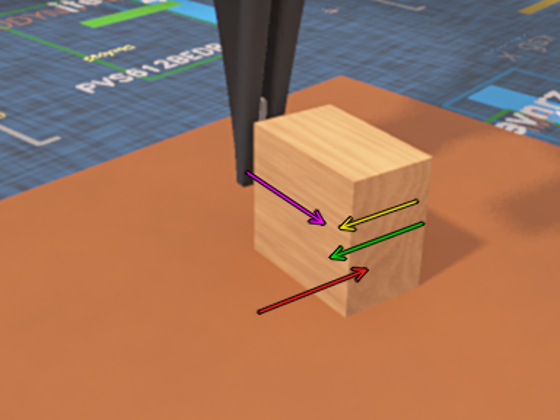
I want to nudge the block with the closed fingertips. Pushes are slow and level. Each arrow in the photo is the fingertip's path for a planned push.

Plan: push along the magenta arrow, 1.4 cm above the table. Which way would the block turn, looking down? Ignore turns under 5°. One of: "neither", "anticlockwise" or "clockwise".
neither
